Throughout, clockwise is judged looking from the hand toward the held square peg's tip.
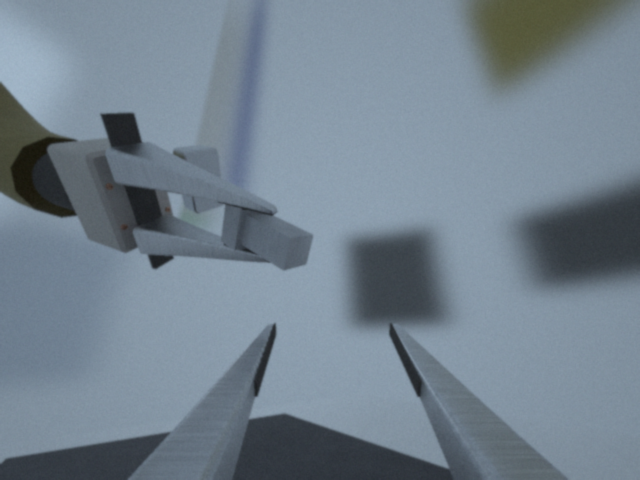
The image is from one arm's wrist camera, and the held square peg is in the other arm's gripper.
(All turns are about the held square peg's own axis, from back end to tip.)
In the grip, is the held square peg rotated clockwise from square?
no
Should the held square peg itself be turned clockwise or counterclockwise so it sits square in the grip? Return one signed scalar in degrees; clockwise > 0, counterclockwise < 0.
15
